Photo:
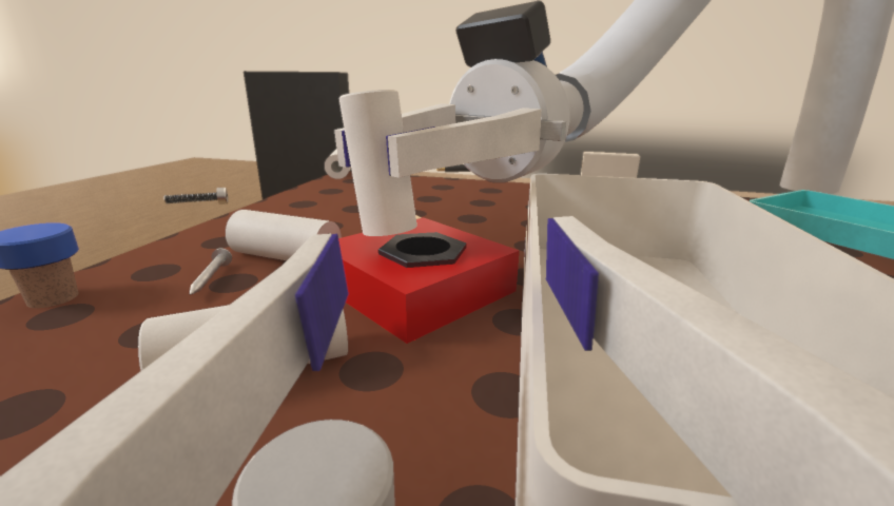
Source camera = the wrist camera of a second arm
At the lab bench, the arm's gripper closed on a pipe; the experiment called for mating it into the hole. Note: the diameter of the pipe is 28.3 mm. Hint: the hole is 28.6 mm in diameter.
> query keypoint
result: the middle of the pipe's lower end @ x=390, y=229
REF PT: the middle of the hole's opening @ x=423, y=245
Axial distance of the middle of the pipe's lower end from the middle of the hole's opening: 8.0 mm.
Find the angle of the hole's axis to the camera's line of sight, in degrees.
69.3 degrees
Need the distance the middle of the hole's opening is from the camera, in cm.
22.4 cm
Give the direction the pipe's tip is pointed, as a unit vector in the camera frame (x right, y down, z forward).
[0.12, 0.95, 0.27]
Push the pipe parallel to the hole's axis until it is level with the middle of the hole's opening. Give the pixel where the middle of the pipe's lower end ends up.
x=390, y=243
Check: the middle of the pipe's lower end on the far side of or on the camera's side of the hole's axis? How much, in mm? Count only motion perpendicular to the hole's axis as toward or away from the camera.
Far side, 4.0 mm
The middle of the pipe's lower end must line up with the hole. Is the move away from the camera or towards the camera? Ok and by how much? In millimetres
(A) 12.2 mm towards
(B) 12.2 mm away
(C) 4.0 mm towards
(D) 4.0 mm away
C
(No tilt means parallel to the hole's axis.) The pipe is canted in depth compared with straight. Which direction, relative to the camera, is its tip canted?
Toward the camera
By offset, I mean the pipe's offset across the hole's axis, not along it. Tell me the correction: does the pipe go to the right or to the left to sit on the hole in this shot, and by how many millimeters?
To the right, 17.0 millimeters
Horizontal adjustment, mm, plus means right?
17.0 mm
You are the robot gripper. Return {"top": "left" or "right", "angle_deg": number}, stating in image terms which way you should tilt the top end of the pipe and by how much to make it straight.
{"top": "right", "angle_deg": 7.0}
